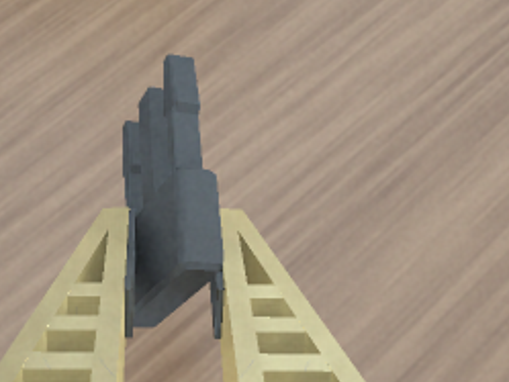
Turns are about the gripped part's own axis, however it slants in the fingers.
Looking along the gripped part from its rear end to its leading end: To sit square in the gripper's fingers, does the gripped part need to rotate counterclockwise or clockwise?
Counterclockwise
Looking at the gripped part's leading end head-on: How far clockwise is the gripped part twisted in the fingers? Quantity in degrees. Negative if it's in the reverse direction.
-19.6
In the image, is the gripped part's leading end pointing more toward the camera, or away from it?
Away
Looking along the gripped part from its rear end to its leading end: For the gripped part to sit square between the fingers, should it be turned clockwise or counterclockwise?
Counterclockwise
